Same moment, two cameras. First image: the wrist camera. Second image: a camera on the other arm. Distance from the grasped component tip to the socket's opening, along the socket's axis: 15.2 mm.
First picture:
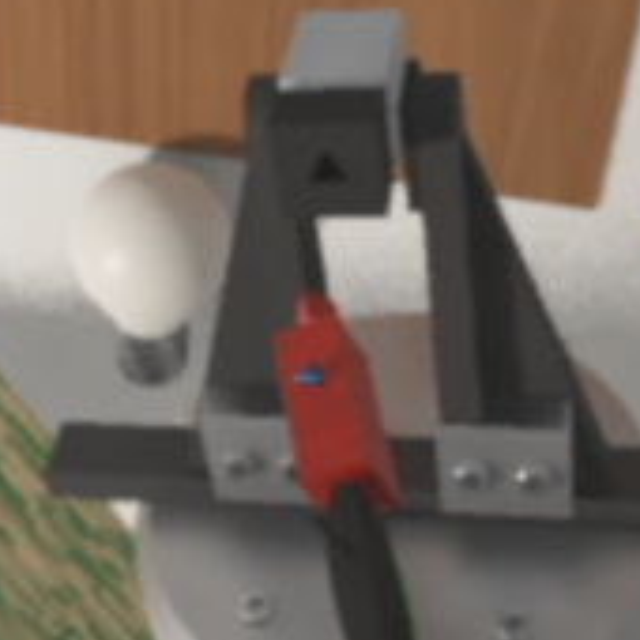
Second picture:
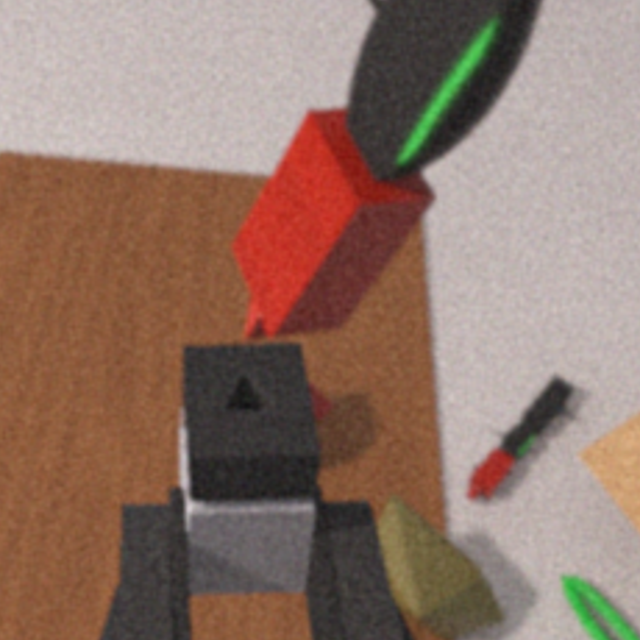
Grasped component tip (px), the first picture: (311, 302)

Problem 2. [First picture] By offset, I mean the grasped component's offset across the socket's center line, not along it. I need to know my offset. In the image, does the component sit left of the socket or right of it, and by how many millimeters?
Right of it, 1.3 mm
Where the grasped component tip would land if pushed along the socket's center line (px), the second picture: (253, 440)
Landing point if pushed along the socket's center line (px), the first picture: (333, 206)

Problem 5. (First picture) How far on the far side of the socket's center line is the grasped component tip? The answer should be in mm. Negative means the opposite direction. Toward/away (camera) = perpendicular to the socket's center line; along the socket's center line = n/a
4.5

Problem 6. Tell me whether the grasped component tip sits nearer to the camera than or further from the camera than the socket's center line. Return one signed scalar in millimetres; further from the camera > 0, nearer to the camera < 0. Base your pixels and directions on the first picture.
4.5
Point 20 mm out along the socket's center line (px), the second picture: (257, 240)

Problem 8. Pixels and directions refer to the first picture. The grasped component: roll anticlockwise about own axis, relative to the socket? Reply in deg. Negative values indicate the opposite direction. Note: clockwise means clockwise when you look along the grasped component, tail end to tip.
18

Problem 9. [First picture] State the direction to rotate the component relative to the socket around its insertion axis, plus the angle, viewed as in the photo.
clockwise, 18°
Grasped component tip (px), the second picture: (261, 324)

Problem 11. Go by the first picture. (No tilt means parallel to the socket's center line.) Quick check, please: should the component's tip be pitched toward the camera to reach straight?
No

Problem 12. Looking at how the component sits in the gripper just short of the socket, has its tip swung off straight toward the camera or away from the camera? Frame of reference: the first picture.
Its tip has swung 4° toward the camera.
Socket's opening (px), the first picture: (327, 171)

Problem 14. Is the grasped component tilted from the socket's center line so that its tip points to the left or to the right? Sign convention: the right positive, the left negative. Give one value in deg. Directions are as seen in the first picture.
-18

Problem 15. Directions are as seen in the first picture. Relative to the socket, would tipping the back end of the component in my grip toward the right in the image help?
No
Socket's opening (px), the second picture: (248, 396)
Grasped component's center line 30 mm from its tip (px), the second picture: (422, 73)
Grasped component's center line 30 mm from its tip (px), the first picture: (367, 576)

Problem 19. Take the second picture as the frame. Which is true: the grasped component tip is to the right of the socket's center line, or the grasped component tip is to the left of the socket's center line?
Right

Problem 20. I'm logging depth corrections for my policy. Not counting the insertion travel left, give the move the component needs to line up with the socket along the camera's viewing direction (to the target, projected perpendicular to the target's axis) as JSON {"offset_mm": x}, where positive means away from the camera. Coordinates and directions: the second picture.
{"offset_mm": 4.6}

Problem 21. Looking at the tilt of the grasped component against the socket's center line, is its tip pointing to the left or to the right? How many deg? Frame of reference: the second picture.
Left, 18 deg

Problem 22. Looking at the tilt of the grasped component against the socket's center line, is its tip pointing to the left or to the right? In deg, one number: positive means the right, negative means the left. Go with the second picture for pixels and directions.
-18
